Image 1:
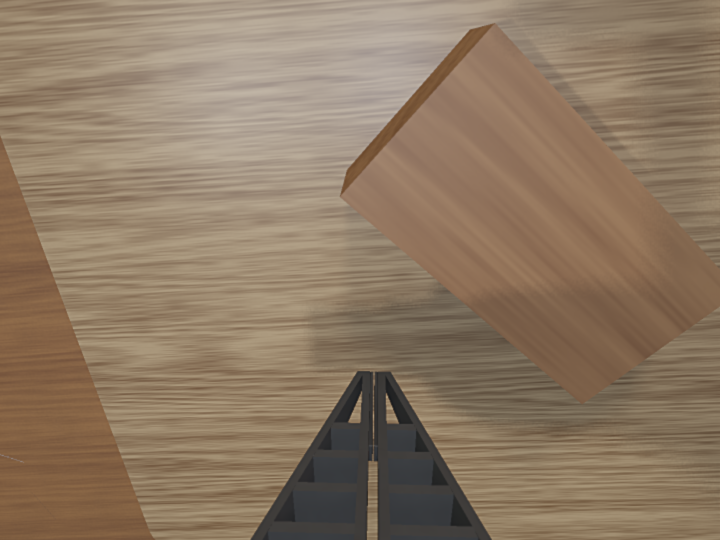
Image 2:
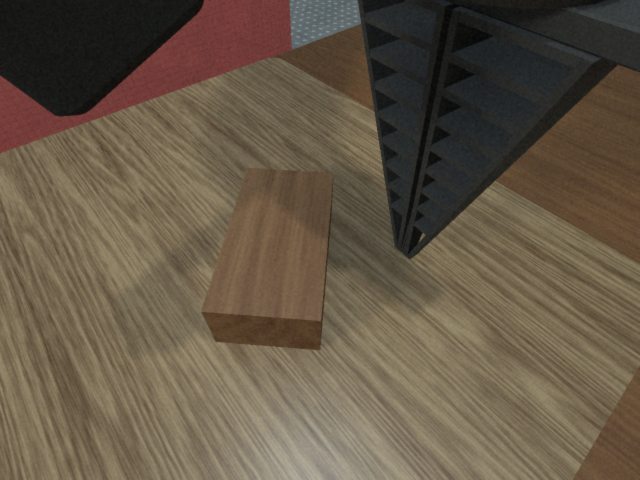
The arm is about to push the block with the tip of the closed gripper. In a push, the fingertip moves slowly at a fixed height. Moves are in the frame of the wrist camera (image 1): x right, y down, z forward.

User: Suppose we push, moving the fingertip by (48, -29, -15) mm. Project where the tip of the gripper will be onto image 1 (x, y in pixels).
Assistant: (570, 273)

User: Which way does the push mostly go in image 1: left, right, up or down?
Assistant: right

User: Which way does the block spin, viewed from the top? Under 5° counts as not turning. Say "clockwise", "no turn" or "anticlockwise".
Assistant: anticlockwise

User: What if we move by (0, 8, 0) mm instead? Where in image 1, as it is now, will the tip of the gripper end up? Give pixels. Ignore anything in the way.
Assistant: (373, 406)
